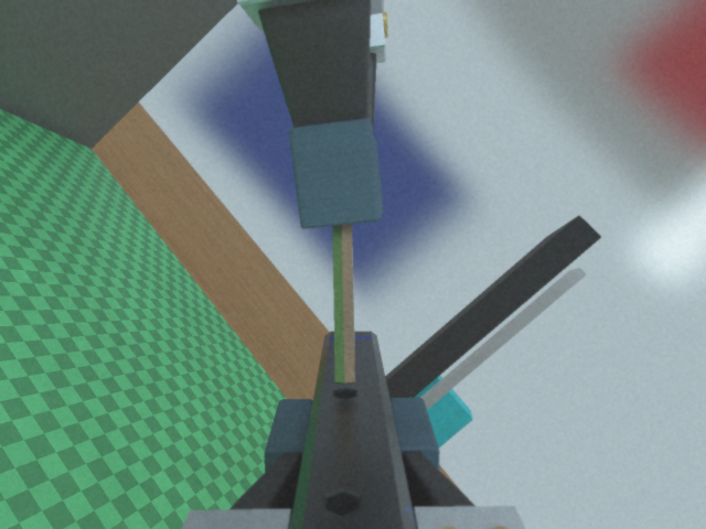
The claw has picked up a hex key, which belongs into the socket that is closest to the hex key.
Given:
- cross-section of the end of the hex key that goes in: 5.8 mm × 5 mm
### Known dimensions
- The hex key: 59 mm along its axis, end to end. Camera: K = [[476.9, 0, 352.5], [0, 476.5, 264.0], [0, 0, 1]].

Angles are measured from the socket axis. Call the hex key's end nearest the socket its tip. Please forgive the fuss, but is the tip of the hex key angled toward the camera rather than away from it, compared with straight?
Yes
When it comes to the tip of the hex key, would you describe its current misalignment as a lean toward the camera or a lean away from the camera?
Toward
